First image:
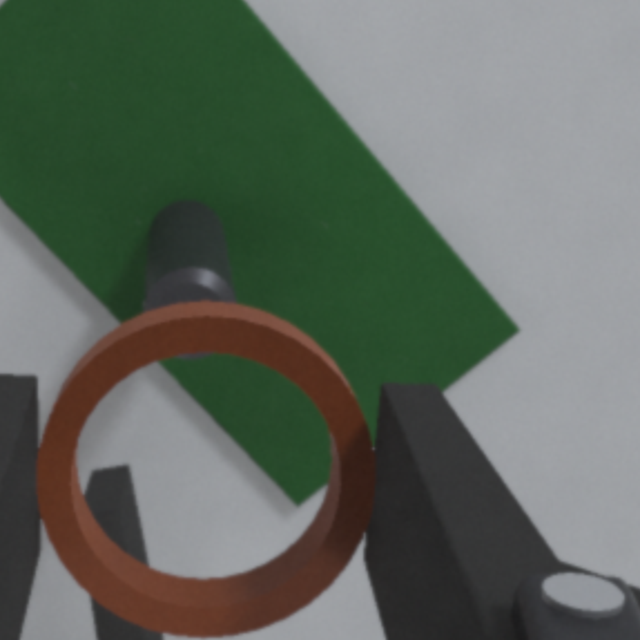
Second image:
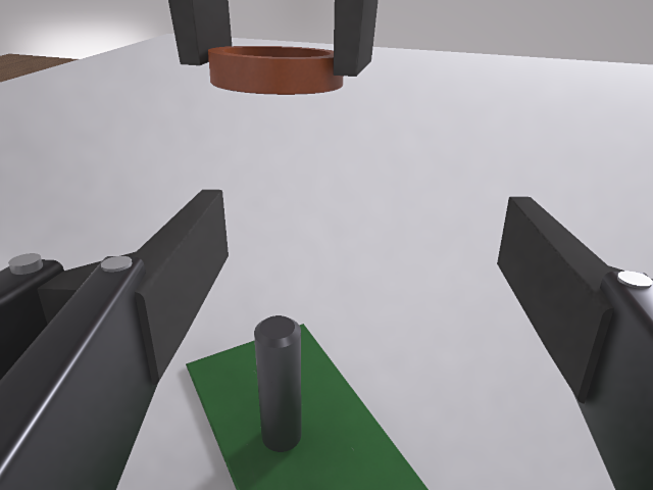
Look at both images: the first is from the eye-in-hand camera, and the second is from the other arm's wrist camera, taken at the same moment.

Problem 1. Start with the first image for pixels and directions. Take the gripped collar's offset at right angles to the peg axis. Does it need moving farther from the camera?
Yes.
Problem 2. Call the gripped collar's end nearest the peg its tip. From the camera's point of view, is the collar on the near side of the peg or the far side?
The near side.
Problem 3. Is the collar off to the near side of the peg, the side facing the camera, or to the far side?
near
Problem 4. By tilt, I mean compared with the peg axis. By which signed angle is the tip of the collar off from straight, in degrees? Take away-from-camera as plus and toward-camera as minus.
+5°
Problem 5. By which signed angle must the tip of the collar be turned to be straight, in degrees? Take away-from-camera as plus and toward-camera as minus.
-5°
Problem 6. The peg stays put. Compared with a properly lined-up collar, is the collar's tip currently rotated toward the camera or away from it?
The tip is rotated 5° away from the camera.
